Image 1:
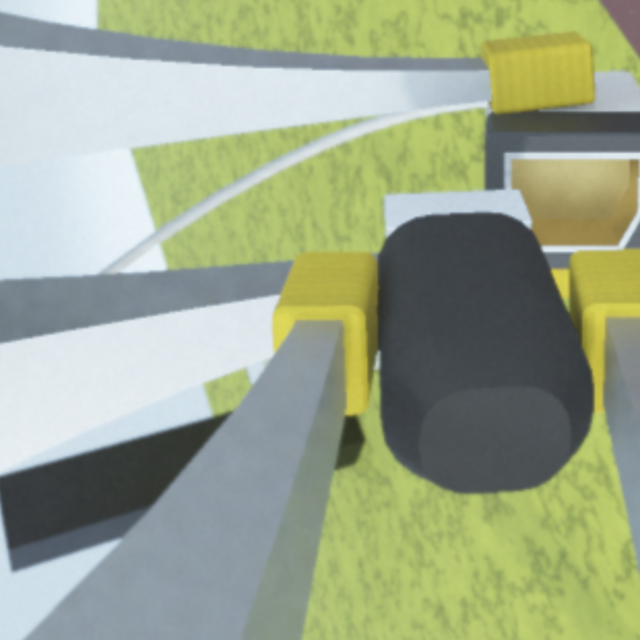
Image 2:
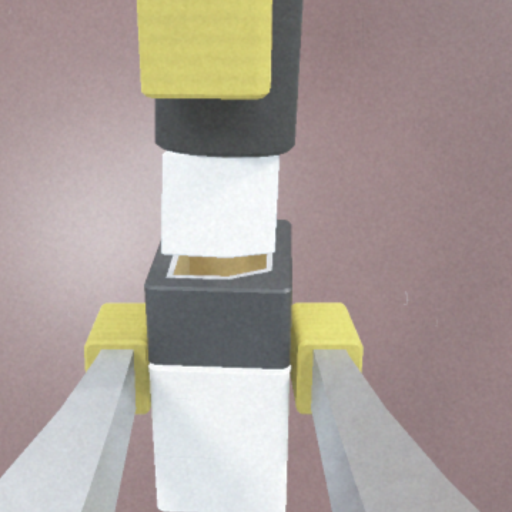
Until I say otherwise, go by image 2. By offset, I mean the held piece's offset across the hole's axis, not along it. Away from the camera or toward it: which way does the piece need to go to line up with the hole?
away
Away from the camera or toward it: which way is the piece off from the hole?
toward
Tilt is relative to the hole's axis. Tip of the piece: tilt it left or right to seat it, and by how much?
Right by 2°
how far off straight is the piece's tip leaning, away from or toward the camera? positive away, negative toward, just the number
-7°
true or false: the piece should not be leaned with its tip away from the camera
false
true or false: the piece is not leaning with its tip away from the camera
true
